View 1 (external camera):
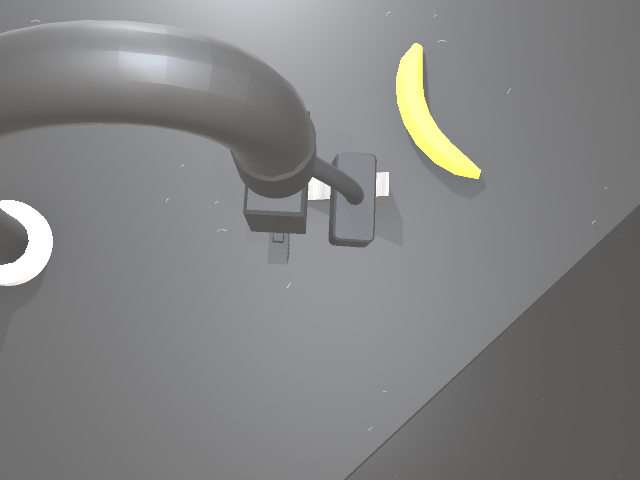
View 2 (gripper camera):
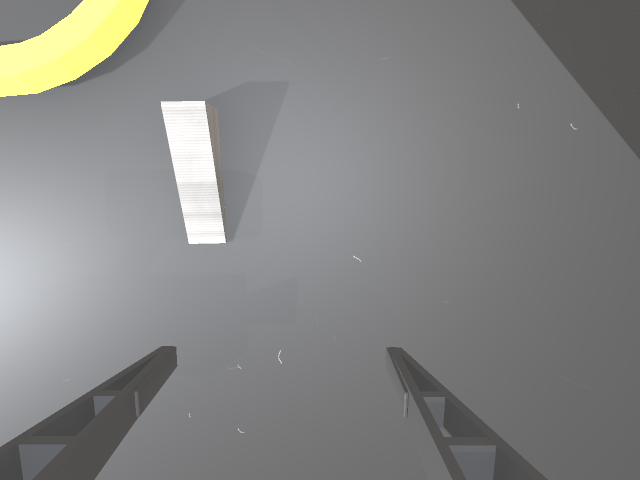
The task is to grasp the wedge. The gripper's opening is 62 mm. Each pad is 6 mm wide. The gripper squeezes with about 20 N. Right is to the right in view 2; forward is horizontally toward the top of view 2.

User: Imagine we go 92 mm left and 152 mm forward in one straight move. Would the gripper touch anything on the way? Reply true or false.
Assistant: false
